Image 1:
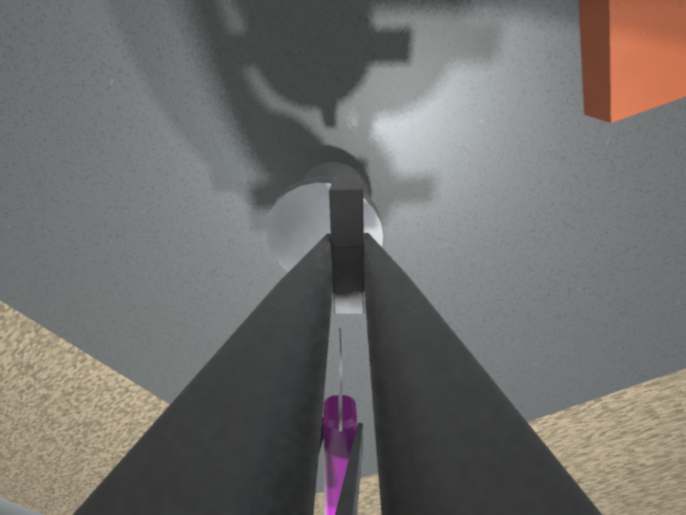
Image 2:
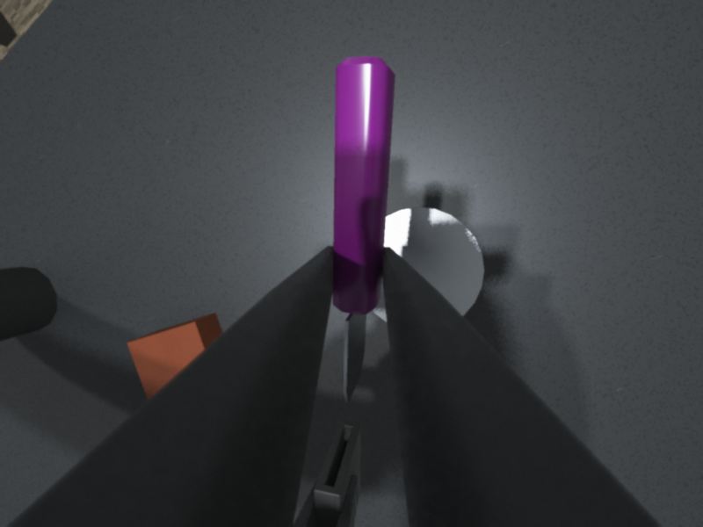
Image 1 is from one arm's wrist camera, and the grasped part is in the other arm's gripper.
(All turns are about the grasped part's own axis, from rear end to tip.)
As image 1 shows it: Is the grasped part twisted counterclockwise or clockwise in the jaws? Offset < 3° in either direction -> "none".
counterclockwise
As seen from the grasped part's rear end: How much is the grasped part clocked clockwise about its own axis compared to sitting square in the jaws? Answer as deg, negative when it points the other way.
+14
